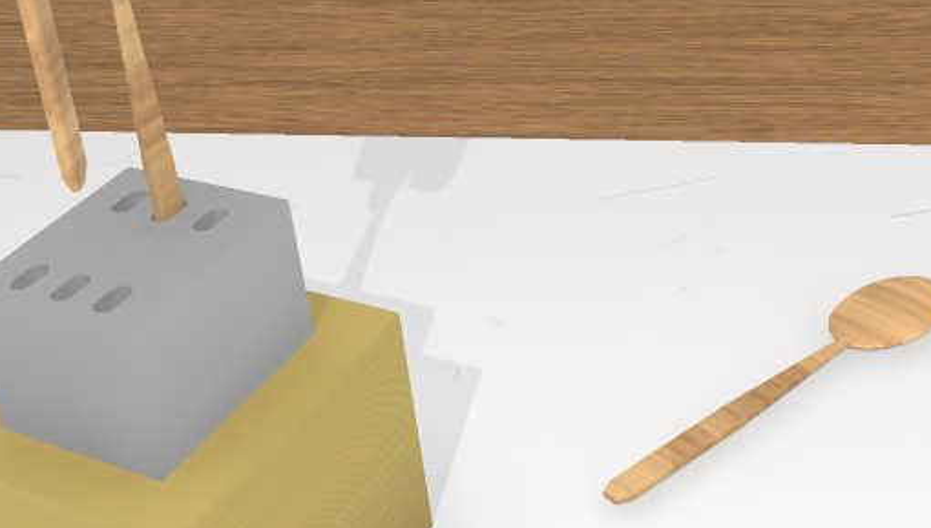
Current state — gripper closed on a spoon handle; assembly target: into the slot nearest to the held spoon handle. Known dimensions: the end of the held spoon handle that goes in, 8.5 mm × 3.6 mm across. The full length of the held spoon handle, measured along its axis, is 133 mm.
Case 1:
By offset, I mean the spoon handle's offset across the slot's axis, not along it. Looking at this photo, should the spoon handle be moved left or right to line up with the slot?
It should be moved right.

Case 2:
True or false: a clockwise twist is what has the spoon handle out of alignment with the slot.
False

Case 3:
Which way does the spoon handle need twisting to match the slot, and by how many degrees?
Clockwise, 23°

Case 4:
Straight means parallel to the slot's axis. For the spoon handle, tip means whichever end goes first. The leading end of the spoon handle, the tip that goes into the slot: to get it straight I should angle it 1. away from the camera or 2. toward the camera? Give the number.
2

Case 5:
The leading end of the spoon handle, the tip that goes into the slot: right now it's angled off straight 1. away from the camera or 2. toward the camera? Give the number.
1

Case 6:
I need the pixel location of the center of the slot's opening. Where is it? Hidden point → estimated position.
[112, 299]

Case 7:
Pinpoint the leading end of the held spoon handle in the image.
[78, 185]

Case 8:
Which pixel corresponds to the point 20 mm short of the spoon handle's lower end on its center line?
[57, 99]

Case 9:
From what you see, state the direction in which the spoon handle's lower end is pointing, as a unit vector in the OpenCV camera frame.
[0.11, 0.85, 0.52]

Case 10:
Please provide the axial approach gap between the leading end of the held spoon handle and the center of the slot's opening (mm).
27

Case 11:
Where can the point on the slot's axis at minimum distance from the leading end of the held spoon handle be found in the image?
[83, 187]

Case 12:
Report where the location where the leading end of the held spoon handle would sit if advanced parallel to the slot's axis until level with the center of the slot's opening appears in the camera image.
[107, 296]
